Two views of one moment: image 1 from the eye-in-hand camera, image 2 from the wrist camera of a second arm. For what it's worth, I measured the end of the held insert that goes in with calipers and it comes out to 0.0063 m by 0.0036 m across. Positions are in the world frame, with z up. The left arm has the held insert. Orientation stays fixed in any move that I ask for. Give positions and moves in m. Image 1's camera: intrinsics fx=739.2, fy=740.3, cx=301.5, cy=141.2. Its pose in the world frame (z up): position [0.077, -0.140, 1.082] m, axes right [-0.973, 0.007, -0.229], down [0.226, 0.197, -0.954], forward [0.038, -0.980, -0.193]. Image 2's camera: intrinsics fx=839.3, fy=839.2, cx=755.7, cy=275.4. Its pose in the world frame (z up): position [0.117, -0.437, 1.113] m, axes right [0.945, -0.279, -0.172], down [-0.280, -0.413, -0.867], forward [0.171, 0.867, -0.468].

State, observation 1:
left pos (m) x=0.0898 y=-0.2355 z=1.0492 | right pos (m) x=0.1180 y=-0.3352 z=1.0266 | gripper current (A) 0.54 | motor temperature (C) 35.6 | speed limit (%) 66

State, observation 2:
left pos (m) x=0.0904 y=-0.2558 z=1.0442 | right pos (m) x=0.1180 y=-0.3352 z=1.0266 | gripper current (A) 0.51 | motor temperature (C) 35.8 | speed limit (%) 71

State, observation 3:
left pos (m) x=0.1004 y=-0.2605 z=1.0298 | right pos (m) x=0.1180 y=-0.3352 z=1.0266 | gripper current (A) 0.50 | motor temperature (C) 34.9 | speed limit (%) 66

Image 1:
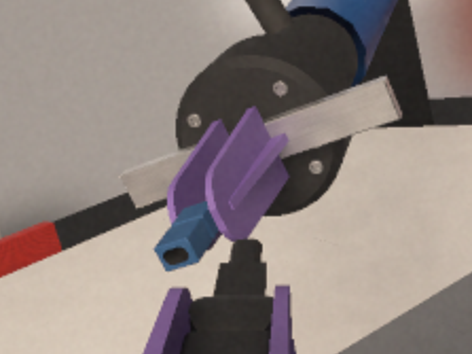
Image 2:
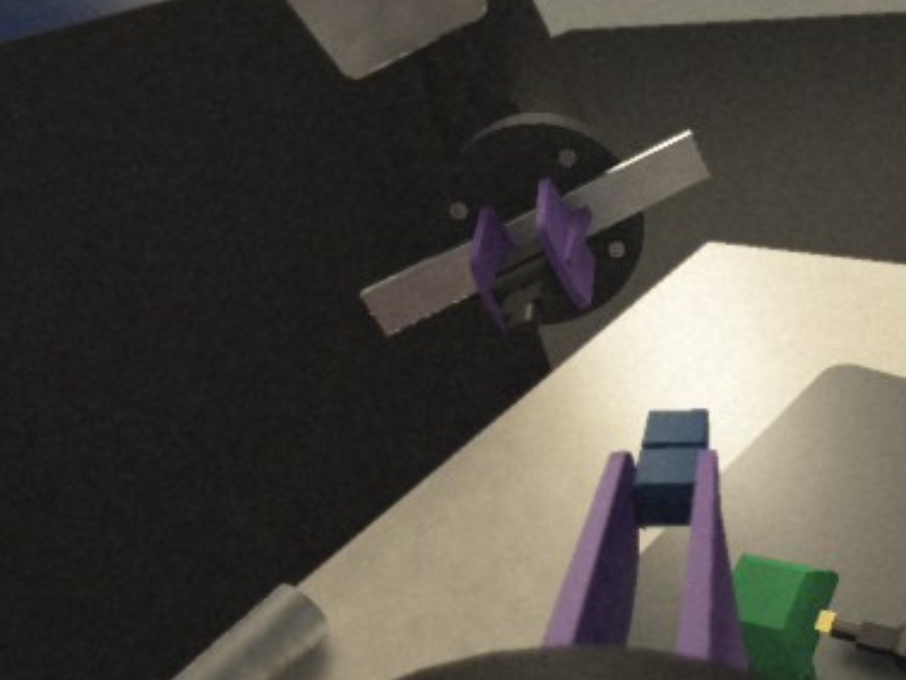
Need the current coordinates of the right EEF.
x=0.1180 y=-0.3352 z=1.0266

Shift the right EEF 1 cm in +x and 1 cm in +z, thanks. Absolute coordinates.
x=0.1280 y=-0.3352 z=1.0366

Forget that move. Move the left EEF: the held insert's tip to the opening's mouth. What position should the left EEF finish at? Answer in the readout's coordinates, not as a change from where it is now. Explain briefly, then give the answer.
Now at x=0.1004 y=-0.2605 z=1.0298
Move by x=0.0233 y=-0.0334 z=-0.0092
x: 0.1004 + 0.0233 = 0.1237
y: -0.2605 - 0.0334 = -0.2939
z: 1.0298 - 0.0092 = 1.0206
So: x=0.1237 y=-0.2939 z=1.0206
